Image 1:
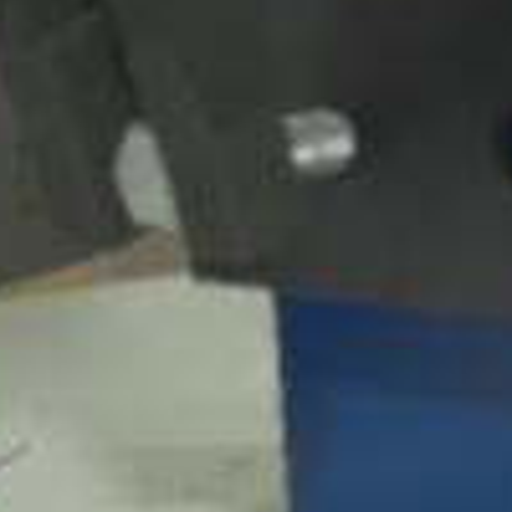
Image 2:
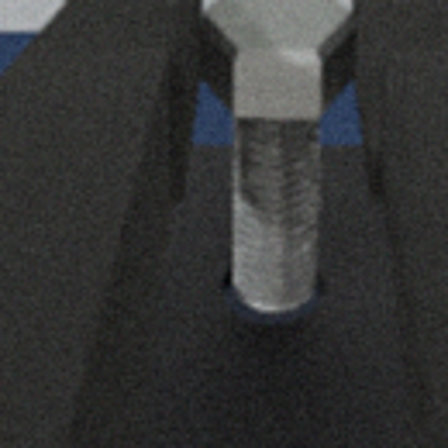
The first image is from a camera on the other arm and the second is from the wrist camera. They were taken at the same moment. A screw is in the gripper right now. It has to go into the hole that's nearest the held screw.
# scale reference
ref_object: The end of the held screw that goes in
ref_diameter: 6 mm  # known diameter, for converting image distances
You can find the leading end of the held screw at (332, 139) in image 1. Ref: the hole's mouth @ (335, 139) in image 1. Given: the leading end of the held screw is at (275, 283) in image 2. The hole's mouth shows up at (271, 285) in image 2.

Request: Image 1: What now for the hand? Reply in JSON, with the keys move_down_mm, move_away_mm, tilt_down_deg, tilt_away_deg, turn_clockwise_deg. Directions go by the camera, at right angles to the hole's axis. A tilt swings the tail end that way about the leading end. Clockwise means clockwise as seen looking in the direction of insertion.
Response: {"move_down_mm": 0.0, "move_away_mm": -0.2, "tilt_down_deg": 0, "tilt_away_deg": 0, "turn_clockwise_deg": 0}
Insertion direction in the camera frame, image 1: [0.63, -0.10, 0.77]
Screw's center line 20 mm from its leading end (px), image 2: (277, 56)
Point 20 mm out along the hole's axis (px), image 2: (271, 59)
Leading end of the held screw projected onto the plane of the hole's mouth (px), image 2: (275, 285)
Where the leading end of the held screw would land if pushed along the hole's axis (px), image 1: (334, 139)

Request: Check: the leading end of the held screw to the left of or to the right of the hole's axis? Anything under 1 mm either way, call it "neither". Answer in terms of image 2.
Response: neither

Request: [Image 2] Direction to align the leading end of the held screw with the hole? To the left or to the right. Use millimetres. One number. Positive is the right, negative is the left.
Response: -0.2

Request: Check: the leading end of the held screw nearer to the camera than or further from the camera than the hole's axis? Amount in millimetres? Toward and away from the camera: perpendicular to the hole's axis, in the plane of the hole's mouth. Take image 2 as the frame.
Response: 0.0 mm
